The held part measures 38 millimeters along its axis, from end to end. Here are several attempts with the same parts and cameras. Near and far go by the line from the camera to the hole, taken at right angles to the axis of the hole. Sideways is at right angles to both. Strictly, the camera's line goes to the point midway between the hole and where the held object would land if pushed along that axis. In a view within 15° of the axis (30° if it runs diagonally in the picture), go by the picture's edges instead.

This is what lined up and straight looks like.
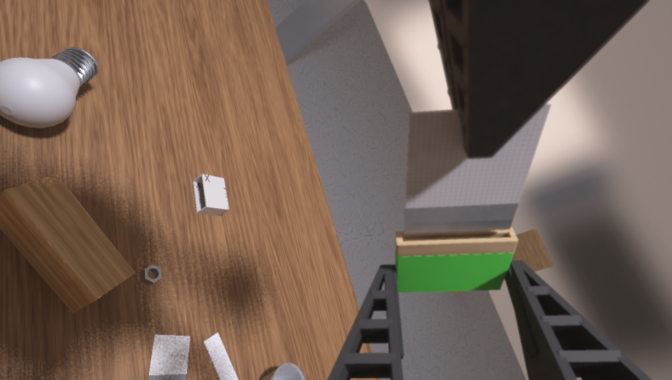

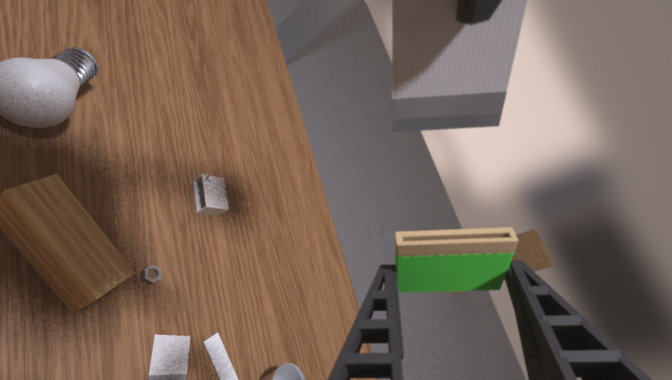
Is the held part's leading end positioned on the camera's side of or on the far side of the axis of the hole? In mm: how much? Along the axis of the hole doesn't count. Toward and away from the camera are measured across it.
Far side, 16 mm
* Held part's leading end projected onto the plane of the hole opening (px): [436, 196]

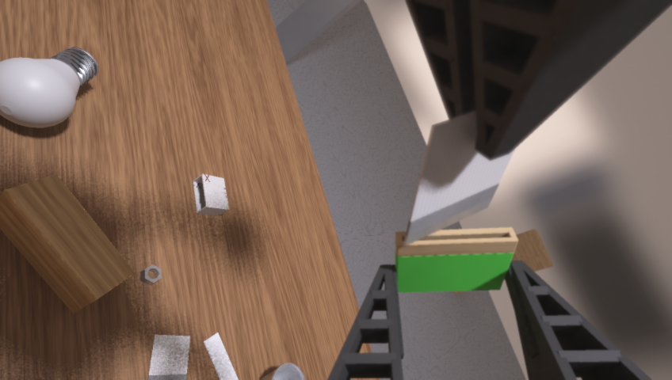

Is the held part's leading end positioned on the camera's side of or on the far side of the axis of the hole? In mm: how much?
Camera's side, 1 mm

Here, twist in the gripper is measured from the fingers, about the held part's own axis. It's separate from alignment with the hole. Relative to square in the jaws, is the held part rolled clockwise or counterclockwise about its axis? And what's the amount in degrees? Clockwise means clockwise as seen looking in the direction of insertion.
Counterclockwise, 4 degrees
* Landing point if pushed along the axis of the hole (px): [445, 237]

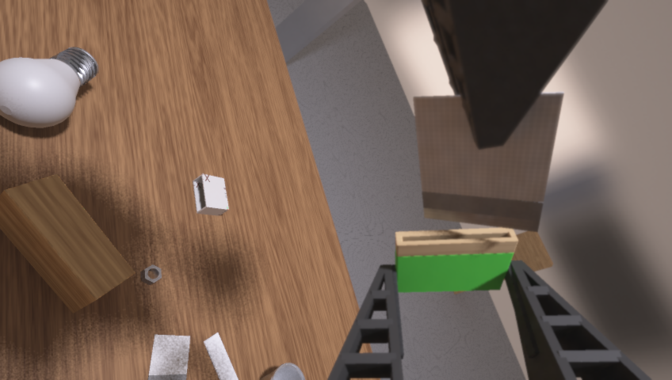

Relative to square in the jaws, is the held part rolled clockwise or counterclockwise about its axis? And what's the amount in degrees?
Clockwise, 22 degrees
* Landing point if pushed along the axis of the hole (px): [474, 235]

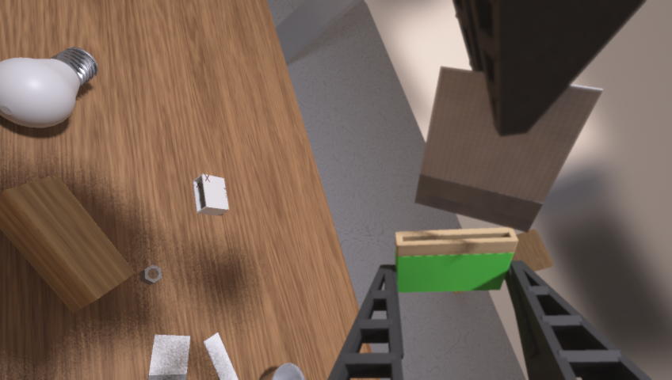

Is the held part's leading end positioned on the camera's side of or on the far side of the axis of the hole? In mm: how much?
0 mm

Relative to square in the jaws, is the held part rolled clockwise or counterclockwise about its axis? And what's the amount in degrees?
Clockwise, 21 degrees
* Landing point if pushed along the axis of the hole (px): [463, 239]

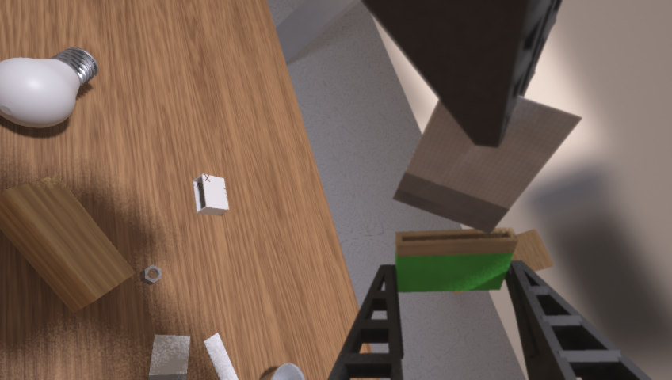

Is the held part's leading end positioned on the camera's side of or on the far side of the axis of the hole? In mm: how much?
Far side, 2 mm

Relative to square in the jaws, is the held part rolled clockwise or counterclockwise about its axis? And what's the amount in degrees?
Counterclockwise, 18 degrees
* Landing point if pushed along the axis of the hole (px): [439, 228]

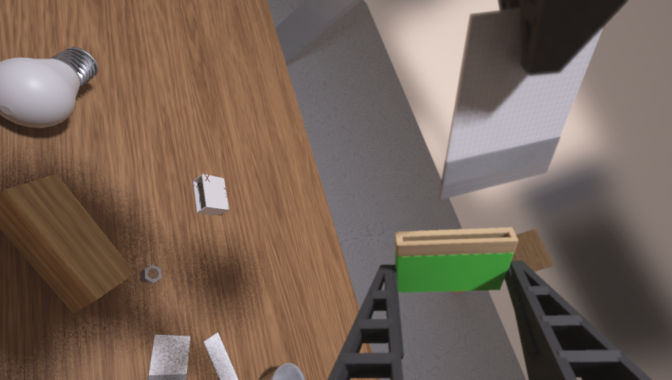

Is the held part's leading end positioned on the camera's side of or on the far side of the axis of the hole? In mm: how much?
Camera's side, 1 mm

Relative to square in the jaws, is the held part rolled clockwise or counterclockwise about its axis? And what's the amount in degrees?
Counterclockwise, 19 degrees
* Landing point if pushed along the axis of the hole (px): [478, 245]

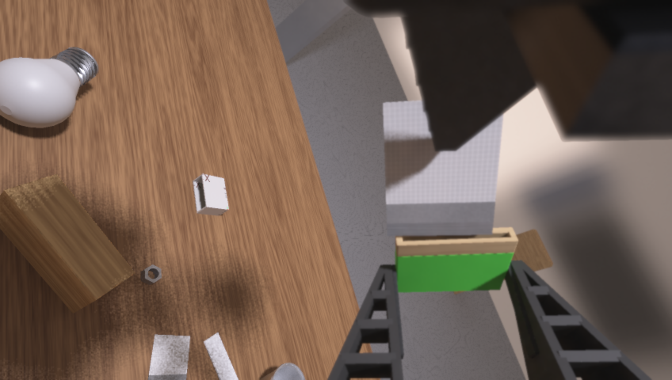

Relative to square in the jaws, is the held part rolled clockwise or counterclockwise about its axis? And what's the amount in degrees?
Counterclockwise, 1 degree
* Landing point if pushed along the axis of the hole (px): [438, 237]
